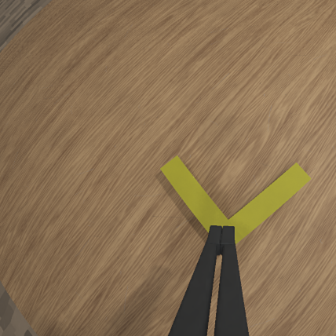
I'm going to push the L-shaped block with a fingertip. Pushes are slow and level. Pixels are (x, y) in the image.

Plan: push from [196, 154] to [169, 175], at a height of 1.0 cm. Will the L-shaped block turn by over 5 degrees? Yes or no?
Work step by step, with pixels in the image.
In the image, it goes mostly left.
The center of mass is at [232, 202].
The push's line passes above the center of mass.
Pushing left, above the center of mass, turns it counterclockwise.
Answer: Yes
